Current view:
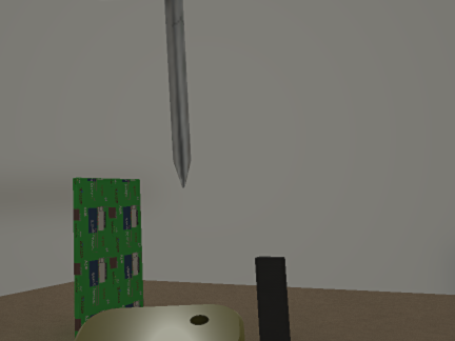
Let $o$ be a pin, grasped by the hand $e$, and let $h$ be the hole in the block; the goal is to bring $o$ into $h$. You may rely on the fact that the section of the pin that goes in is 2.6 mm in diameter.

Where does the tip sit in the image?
(183, 187)

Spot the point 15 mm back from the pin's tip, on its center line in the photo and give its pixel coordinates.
(178, 84)

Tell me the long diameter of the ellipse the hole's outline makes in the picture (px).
19

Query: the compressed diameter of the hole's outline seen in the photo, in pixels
10

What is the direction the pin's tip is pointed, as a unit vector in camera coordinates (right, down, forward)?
[0.05, 1.00, 0.08]

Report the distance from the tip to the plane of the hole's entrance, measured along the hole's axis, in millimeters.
21.3

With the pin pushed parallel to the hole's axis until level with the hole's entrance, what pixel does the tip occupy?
(193, 320)

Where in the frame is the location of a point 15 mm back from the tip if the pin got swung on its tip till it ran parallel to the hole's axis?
(175, 84)

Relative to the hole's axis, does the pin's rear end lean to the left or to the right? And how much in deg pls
1 deg right

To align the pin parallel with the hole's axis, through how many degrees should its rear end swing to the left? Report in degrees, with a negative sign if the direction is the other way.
+1

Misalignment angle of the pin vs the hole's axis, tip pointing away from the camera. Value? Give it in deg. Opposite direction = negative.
-6

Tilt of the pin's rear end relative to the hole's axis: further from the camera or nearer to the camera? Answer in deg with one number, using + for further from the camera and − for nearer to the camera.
+6

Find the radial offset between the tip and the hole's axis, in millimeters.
0.9
